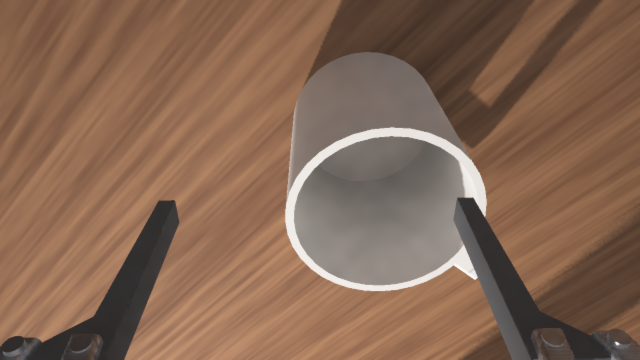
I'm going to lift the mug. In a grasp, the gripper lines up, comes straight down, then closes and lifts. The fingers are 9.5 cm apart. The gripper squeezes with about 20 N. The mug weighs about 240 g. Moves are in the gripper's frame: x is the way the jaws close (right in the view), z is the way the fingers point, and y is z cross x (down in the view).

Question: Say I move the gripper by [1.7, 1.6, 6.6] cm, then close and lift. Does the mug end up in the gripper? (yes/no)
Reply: no
